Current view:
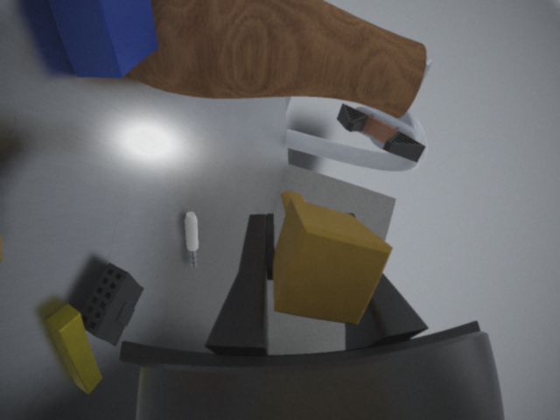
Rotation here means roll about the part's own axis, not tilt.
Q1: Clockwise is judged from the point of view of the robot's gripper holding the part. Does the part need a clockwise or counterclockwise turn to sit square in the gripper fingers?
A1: counterclockwise
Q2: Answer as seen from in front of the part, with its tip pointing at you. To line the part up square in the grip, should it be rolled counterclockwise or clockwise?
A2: clockwise
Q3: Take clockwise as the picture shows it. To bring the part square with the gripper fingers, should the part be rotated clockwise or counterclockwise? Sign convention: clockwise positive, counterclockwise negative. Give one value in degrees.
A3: -16
